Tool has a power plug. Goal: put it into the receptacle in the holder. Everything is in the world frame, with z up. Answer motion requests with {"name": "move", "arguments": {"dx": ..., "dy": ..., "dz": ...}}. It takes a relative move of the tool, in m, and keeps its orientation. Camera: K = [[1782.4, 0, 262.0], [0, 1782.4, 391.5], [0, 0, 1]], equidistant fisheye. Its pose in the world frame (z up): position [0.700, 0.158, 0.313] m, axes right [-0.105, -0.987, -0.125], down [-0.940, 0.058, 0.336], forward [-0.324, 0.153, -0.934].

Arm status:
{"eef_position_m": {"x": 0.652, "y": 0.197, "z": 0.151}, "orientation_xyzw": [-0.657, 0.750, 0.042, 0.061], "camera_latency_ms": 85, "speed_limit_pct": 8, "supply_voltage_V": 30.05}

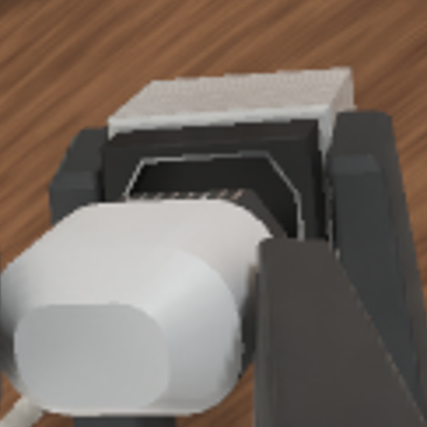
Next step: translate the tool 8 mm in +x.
{"name": "move", "arguments": {"dx": 0.008, "dy": 0.000, "dz": 0.000}}
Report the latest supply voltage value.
30.05 V
